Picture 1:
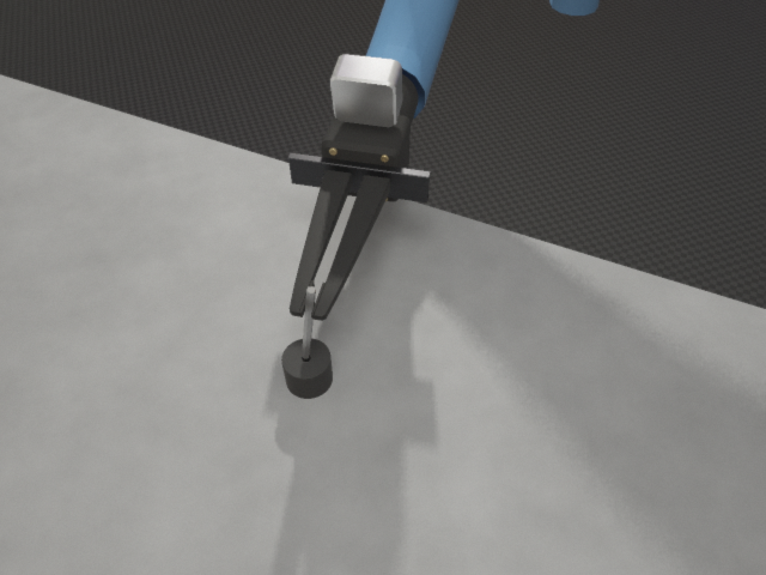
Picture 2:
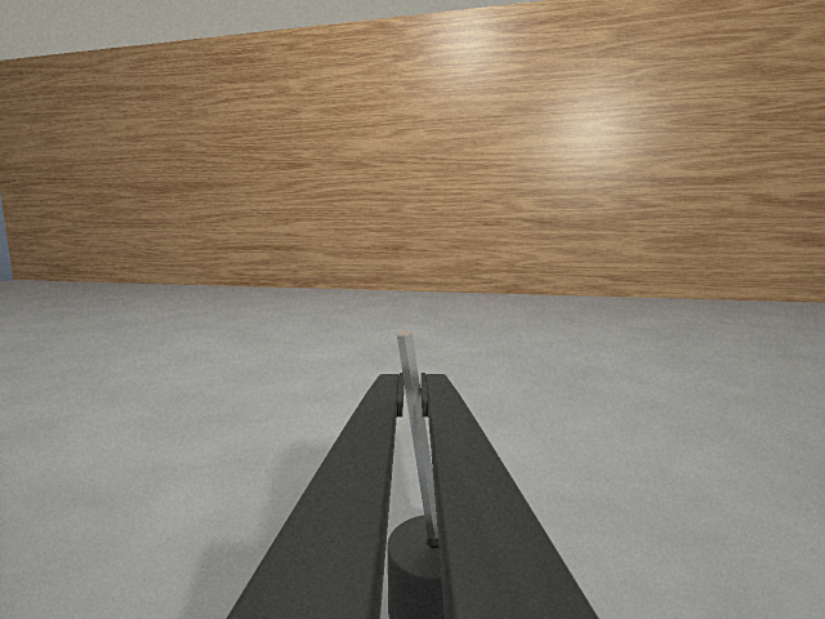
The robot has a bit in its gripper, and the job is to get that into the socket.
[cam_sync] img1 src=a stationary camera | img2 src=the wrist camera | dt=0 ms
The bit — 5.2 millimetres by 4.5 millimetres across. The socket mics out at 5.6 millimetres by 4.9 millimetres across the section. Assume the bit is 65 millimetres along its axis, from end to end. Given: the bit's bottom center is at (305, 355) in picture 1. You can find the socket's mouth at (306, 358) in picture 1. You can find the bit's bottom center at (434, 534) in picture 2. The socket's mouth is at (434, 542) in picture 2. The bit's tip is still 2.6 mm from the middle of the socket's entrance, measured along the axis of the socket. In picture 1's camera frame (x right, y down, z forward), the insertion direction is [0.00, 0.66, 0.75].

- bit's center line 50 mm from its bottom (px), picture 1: (309, 306)
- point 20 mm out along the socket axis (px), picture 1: (303, 338)
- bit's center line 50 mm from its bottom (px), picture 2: (411, 382)
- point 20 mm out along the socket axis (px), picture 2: (435, 483)
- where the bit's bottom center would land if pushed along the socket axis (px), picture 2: (434, 542)
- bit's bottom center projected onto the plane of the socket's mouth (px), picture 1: (306, 358)

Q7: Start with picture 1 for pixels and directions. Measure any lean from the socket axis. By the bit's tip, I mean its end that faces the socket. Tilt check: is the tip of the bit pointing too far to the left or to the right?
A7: left

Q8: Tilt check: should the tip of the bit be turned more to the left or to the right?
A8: right

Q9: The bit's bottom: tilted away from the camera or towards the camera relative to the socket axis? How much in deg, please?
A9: away, 4°

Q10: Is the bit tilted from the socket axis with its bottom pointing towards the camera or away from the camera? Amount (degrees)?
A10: away, 4°

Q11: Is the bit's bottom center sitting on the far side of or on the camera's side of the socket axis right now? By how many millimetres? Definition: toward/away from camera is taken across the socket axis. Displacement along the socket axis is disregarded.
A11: 0 mm

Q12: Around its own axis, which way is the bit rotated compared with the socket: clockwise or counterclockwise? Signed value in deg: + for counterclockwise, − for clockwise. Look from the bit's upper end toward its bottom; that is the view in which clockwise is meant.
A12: 20

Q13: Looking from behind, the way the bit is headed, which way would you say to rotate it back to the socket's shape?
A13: Clockwise.
